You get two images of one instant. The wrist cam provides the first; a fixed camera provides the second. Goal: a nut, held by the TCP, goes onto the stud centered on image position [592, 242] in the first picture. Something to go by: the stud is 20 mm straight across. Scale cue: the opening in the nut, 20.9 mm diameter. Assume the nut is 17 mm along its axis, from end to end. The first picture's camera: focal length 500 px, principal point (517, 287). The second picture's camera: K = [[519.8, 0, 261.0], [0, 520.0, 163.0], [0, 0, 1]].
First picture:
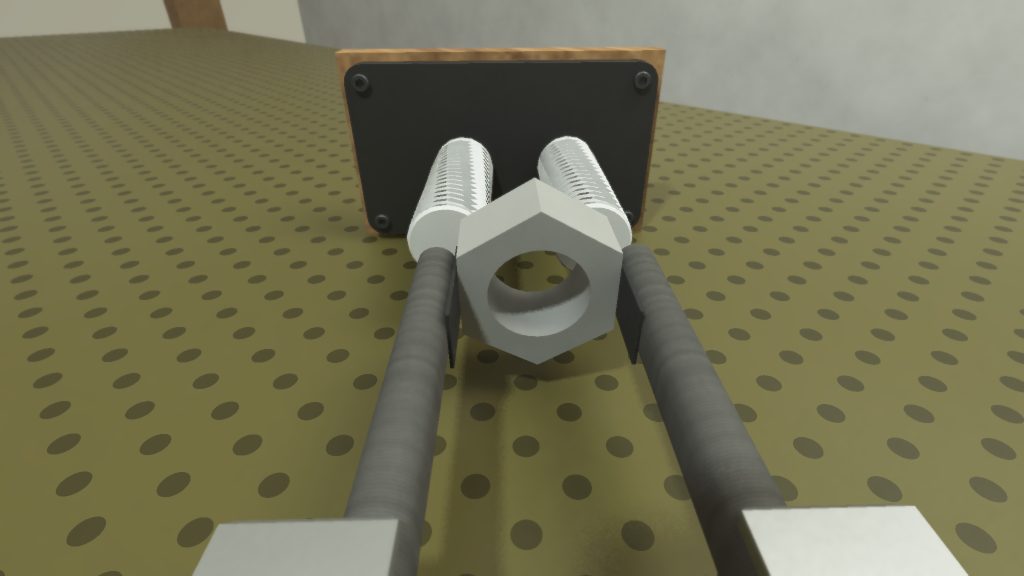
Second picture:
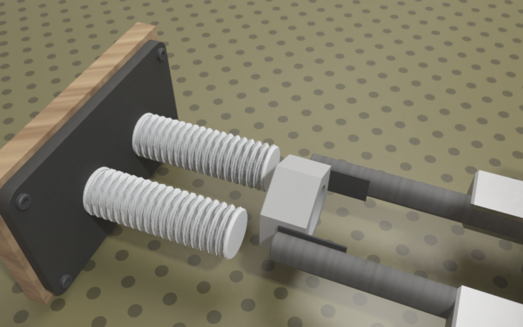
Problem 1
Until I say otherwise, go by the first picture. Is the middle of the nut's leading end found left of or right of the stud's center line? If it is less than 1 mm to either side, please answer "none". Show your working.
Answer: Leading end at (533, 254), stud at (592, 242)
Gap along the axis ≈ 6.6 mm
Pushed straight on, it lands at (531, 241)
Its miss has a component of 59.2 px left
Scale that way ≈ 4.16 px/mm
Offset = 59.2 / 4.16 = 14.2 mm
Final answer: Left
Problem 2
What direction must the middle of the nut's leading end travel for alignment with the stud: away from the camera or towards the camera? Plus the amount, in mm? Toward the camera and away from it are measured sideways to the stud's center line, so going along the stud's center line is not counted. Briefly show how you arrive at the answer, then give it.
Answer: The first picture: leading end at (533, 254), stud at (592, 242)
The second picture: leading end at (274, 198), stud at (272, 169)
Let g be the gap along the axis, d the offset away from the first picture's camera, and s the offset to the right in the first picture
s ≈ -14.2 mm
In the first picture it looks -2.0 mm out along the axis: 0.47 g + 0.88 d + 0.11 s = -2.0
In the second picture it looks 3.8 mm out along the axis: 0.97 g + 0.22 d + 0.12 s = 3.8
Solving: g = 6.6 mm, d = -4.0 mm
Final answer: 4.0 mm away
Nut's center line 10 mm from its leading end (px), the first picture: (536, 277)
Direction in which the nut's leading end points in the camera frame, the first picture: [-0.04, -0.55, 0.83]
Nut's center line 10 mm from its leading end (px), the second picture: (299, 206)
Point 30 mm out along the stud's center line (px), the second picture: (344, 188)
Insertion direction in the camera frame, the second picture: [-0.93, -0.25, 0.27]
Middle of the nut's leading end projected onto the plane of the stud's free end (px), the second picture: (258, 194)
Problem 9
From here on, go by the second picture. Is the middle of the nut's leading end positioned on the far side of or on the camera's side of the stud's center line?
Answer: Camera's side
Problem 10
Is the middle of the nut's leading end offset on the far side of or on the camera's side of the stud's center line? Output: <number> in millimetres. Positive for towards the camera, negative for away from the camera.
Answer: 10.0
